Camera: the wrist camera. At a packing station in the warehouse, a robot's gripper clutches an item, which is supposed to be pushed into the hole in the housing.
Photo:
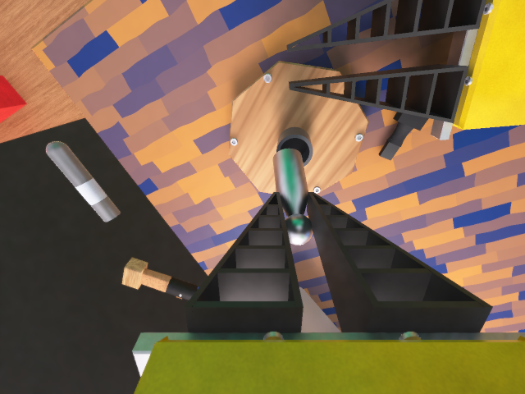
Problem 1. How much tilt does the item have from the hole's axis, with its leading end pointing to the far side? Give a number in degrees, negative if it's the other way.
-30

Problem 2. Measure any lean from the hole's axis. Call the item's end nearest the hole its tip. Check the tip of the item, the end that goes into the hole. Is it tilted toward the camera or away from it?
Toward the camera

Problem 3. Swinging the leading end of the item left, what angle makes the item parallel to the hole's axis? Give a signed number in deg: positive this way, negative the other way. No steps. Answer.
-6

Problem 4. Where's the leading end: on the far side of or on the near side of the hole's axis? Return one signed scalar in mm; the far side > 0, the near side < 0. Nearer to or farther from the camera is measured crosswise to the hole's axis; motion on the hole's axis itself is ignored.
2

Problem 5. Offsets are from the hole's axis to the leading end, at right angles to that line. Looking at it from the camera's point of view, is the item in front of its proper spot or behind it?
behind

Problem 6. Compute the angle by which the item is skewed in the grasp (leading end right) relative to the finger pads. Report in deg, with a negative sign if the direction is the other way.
-4

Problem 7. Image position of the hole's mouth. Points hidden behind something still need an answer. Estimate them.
[294, 152]

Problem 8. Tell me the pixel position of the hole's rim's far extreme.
[294, 166]

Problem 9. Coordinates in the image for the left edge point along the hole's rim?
[279, 153]

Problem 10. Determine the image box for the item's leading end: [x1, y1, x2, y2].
[273, 148, 300, 166]

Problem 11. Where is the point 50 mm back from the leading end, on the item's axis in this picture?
[296, 220]

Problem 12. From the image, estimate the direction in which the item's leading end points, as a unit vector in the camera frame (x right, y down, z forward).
[-0.06, -0.86, 0.51]

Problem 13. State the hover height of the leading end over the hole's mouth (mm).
6 mm

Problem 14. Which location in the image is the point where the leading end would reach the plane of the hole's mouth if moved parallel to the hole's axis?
[287, 155]

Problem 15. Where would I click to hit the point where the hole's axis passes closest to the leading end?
[294, 155]
